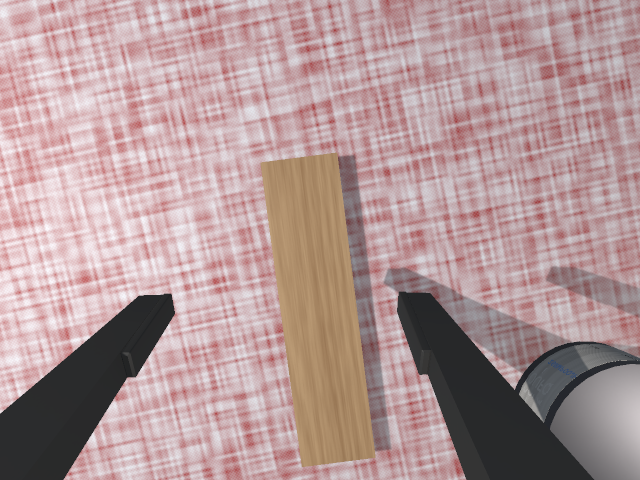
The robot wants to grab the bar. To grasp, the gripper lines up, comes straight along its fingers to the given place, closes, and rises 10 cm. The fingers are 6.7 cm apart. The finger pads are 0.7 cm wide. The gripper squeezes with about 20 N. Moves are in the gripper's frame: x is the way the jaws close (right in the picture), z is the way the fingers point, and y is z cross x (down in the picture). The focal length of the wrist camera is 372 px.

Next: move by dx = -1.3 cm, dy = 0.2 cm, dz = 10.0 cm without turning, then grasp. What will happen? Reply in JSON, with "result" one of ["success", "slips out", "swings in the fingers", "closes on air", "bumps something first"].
{"result": "bumps something first"}

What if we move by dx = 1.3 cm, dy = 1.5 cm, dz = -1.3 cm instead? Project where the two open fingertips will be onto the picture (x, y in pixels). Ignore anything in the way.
[213, 374] and [449, 371]

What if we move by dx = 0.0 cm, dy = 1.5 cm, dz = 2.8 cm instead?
[206, 297] and [380, 296]

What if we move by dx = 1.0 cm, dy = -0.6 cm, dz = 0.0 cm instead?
[205, 284] and [434, 282]

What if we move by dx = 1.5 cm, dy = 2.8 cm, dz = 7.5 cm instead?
[264, 270] and [394, 269]

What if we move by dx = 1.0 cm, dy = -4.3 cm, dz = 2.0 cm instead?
[207, 145] and [427, 144]

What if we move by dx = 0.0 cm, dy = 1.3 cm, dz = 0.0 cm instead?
[180, 337] and [394, 335]

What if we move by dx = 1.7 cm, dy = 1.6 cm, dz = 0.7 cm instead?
[241, 332] and [441, 330]
